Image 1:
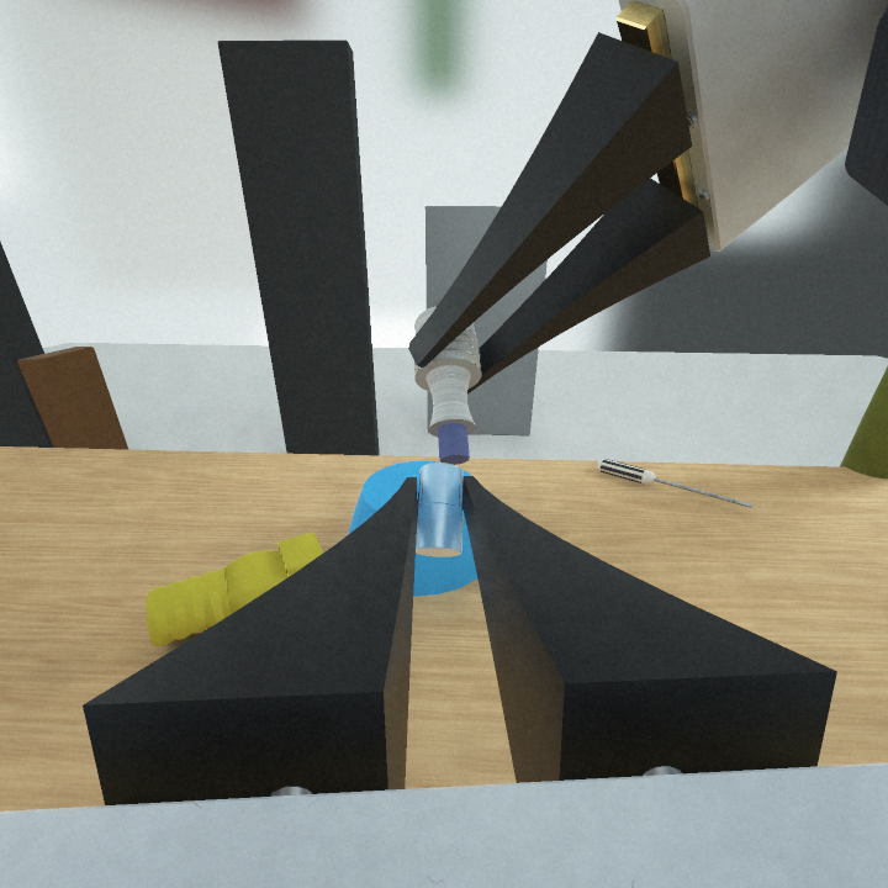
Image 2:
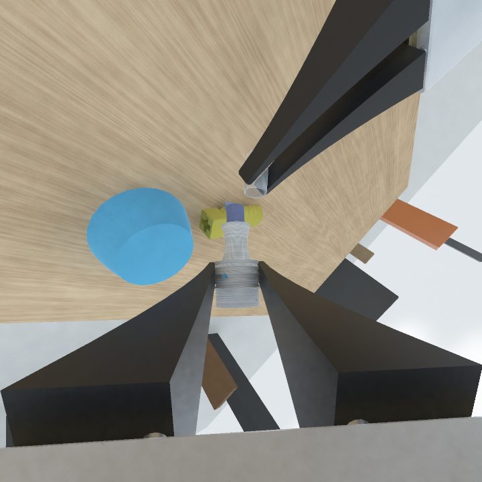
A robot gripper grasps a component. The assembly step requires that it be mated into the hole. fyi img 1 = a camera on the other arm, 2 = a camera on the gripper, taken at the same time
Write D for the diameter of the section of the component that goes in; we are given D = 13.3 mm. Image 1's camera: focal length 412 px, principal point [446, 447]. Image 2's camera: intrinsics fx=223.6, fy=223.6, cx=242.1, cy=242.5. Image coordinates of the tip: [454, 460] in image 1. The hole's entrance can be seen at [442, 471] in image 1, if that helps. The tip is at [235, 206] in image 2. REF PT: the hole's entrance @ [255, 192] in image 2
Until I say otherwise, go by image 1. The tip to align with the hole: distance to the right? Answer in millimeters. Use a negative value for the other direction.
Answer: -5.0

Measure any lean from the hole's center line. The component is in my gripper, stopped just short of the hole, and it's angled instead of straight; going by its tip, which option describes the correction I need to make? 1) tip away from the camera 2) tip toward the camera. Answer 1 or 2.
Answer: 2

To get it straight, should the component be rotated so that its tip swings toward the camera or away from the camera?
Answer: Toward the camera

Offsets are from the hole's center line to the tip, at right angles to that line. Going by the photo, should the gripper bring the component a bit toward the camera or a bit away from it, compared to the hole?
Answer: A bit toward the camera, 13.4 mm.
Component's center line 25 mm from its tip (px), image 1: [450, 409]
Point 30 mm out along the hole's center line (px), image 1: [445, 406]
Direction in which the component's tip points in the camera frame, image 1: [0.07, 0.93, -0.36]
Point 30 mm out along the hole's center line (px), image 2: [252, 231]
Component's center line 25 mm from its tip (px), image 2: [236, 239]
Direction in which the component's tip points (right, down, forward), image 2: [-0.03, -0.98, 0.20]
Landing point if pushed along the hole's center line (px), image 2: [236, 193]
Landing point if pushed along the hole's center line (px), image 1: [453, 483]
